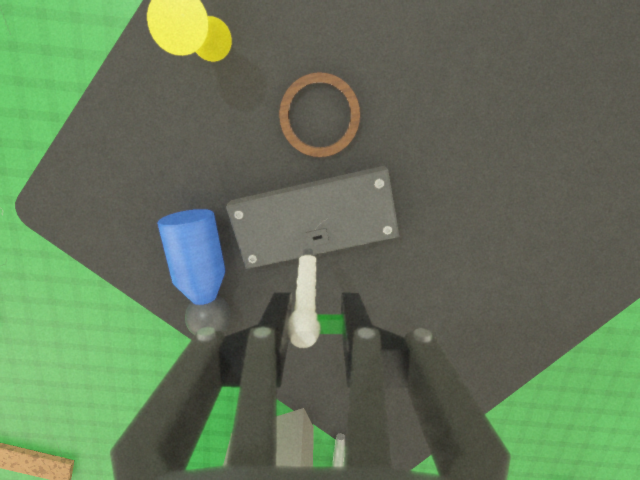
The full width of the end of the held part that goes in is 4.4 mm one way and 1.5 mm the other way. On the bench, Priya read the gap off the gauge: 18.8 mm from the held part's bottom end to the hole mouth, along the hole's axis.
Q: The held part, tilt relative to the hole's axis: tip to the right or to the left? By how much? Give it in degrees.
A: 1 degree left
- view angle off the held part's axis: 26 degrees
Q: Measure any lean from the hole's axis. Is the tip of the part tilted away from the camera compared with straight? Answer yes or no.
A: no
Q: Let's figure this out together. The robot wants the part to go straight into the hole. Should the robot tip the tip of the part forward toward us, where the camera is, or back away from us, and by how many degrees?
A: Back away from us, 4 degrees.
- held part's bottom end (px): (308,249)
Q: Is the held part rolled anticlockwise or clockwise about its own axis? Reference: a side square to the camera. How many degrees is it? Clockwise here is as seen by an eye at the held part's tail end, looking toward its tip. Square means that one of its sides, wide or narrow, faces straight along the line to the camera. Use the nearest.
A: Unclear from this view: somewhere between 4 degrees clockwise and 25 degrees anticlockwise. I'd look again from closer, or from another side.
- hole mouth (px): (317,237)
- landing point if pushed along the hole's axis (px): (309,235)
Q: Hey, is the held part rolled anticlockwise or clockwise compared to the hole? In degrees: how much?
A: Unclear from this view: probably between 36 degrees clockwise and 7 degrees clockwise. I'd look again from closer, or from another side.
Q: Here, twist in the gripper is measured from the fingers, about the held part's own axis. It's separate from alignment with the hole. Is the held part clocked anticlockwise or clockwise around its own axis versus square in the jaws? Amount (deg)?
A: Hard to tell from this view: probably between 25 degrees clockwise and 4 degrees anticlockwise. I'd look again from closer, or from another side.
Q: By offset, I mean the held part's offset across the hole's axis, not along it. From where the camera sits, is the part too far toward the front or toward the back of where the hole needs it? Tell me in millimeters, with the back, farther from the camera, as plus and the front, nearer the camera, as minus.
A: -0.9 mm
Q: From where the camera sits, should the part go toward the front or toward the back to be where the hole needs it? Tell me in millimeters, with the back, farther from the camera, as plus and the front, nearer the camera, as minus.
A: +0.9 mm
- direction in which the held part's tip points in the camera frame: [0.00, -0.42, 0.91]
